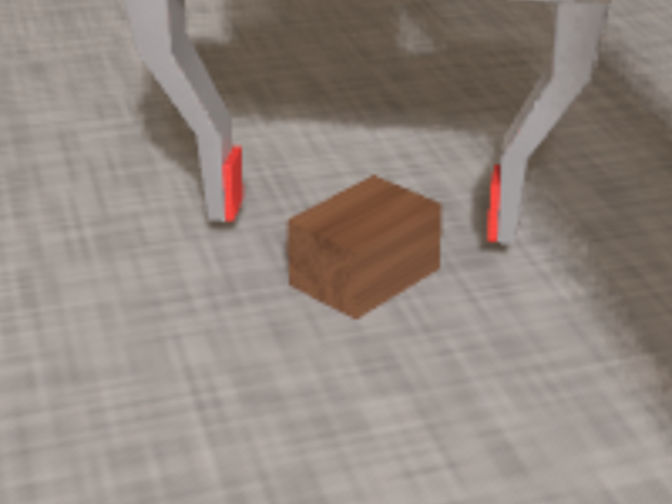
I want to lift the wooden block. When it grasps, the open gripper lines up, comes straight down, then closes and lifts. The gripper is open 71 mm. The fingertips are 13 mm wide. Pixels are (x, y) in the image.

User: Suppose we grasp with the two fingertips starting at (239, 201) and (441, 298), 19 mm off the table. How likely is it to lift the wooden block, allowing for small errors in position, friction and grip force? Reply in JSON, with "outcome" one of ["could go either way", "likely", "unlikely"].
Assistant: {"outcome": "could go either way"}
